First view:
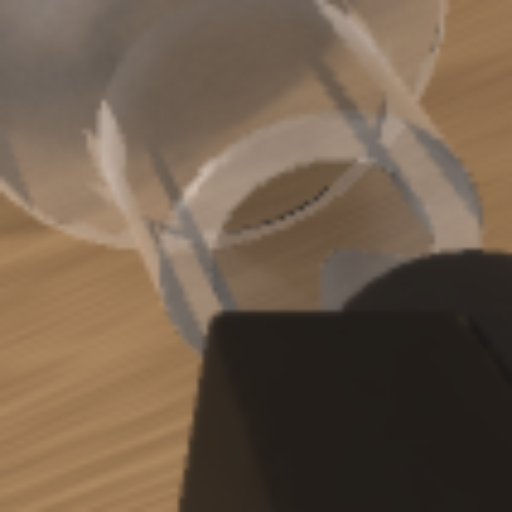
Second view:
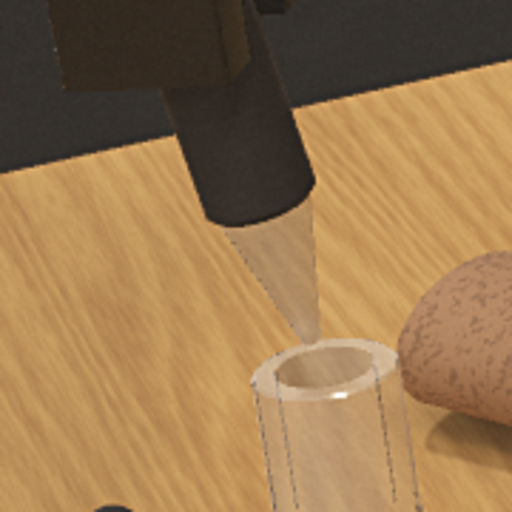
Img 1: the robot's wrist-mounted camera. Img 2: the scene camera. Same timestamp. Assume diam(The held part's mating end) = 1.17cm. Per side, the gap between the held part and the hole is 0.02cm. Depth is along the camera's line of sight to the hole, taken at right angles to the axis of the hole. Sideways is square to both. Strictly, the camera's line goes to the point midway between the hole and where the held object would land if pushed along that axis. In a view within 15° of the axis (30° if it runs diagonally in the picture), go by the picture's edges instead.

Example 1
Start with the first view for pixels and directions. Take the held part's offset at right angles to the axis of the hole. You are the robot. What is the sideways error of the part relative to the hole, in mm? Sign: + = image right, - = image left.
+0.7 mm
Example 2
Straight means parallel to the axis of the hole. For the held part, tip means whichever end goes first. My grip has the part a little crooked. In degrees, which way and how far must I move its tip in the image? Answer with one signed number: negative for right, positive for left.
-4°
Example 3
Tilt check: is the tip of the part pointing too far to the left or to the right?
left
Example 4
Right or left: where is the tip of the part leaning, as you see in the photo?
left
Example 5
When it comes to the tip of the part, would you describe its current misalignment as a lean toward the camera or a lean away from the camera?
Away
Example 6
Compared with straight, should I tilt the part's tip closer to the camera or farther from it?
Closer to the camera.
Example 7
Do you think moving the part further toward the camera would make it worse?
Yes
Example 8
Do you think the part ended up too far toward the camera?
Yes
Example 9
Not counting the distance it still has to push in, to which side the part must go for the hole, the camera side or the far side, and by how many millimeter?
To the far side, 0.8 mm.
